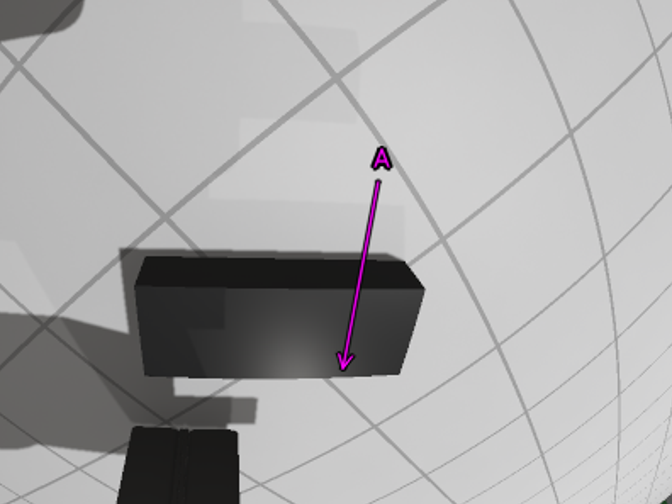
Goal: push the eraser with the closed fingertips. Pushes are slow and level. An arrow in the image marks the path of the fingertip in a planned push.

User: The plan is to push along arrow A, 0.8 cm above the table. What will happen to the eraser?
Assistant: It slides, and turns clockwise by about 45° (seen from above).
